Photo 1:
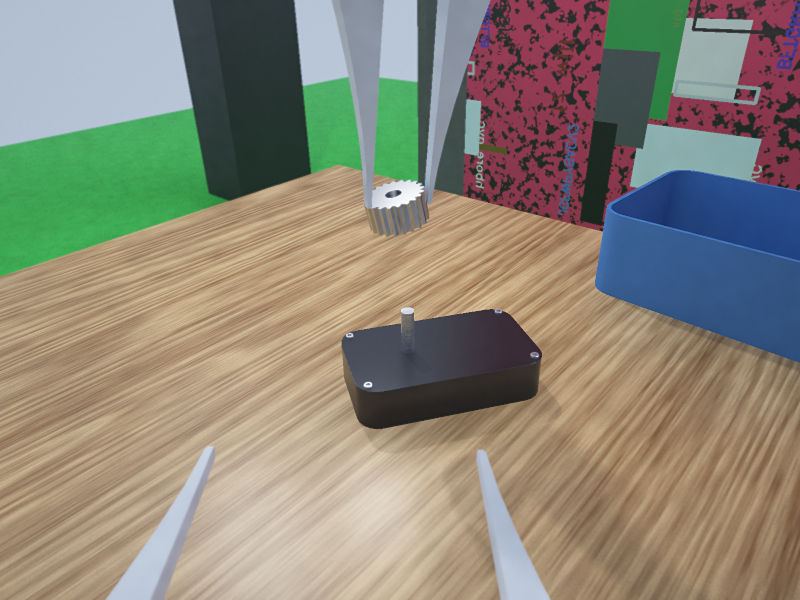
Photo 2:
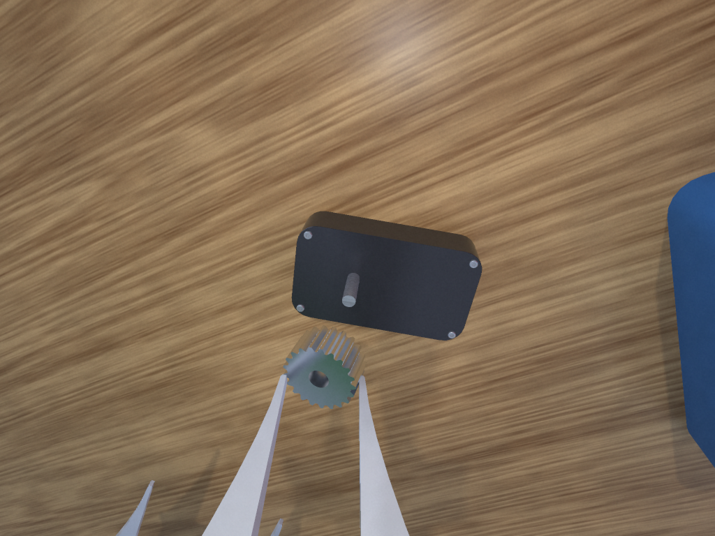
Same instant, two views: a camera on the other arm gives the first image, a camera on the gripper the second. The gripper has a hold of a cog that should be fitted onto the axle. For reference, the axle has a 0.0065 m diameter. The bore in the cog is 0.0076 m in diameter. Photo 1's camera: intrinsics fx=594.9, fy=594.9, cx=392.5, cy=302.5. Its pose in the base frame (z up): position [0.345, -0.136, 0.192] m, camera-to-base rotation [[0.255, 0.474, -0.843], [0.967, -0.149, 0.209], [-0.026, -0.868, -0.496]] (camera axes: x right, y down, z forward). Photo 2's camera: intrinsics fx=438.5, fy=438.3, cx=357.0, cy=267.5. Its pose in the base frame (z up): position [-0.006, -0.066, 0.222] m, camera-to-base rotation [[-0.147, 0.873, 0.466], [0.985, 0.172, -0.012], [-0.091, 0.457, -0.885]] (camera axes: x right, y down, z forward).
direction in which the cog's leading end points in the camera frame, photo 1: [0.21, 0.80, 0.56]
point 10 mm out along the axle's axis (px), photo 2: (346, 312)
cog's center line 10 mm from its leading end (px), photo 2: (322, 372)
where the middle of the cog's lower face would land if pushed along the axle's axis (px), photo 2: (345, 294)

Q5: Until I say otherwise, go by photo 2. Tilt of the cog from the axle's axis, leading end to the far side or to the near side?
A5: near side

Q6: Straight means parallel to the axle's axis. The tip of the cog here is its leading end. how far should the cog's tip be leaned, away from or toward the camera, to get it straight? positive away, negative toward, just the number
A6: +2°
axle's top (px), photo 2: (348, 301)

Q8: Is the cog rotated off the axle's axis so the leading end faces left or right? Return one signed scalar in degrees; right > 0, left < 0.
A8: 11

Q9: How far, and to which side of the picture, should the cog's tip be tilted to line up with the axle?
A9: 11° to the left
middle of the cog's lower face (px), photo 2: (331, 355)
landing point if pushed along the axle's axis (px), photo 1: (401, 308)
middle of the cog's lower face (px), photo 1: (399, 221)

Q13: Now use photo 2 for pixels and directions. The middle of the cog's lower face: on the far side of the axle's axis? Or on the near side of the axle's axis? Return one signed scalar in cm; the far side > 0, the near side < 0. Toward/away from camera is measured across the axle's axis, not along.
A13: -0.31

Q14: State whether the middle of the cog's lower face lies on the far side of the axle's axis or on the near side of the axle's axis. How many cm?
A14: 0.31 cm to the near side
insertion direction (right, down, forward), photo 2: [0.09, -0.46, 0.88]
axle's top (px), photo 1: (407, 310)
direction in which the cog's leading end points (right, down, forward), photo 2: [0.29, -0.44, 0.85]
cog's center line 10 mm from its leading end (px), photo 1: (395, 201)
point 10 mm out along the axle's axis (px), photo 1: (407, 292)

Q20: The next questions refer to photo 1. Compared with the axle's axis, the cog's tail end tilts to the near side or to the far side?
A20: near side

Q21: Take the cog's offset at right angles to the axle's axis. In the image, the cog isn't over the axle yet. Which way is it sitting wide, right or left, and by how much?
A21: Left, 2.8 mm

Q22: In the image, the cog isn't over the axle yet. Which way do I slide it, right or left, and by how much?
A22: Right, 2.8 mm
